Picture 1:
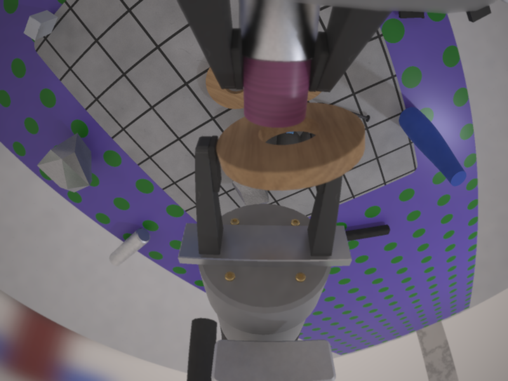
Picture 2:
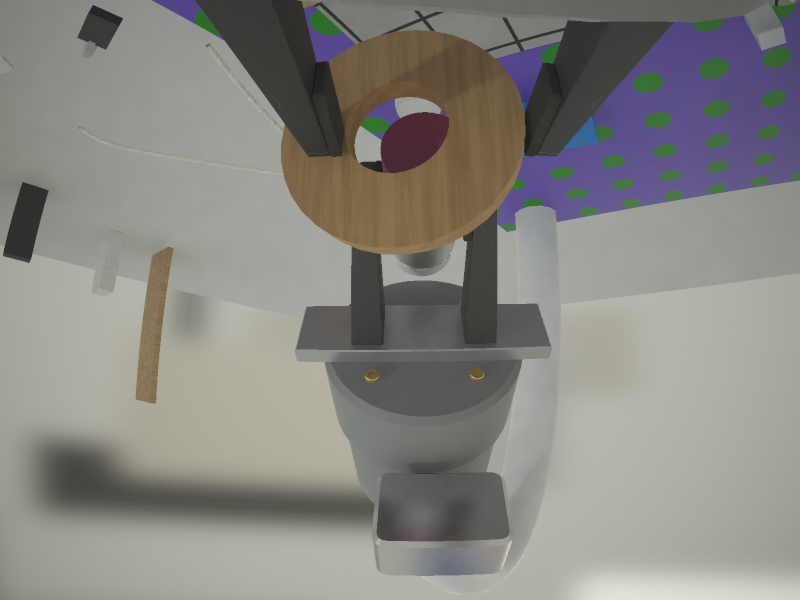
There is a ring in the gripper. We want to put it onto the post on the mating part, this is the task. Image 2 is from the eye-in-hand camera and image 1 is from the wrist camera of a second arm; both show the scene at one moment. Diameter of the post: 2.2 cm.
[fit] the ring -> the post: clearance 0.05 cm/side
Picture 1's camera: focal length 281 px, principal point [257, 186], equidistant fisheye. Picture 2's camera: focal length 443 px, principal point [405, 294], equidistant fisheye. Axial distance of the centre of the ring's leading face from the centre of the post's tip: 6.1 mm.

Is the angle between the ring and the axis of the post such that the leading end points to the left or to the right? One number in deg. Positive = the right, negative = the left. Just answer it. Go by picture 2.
12
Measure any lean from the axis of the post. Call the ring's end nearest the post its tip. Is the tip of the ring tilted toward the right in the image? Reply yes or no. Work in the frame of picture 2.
yes
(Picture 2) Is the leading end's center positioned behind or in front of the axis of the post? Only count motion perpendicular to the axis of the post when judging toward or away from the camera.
In front
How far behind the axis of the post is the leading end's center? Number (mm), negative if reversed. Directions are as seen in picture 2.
-1.3
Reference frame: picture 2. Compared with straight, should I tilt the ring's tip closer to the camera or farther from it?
Closer to the camera.
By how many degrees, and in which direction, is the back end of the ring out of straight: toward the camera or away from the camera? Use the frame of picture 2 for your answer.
5°, toward the camera
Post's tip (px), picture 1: [274, 112]
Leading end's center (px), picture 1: [289, 129]
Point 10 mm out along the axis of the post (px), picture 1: [273, 136]
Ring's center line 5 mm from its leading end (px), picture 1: [291, 141]
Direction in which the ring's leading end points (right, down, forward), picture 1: [-0.19, -0.79, -0.58]
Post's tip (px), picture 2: [425, 148]
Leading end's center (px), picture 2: [402, 138]
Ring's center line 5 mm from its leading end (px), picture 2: [397, 128]
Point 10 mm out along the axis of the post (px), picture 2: [427, 124]
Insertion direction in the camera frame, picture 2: [0.02, 0.22, 0.97]
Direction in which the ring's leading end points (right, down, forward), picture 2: [0.22, 0.14, 0.97]
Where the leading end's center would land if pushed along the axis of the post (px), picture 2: [403, 152]
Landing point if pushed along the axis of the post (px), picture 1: [290, 114]
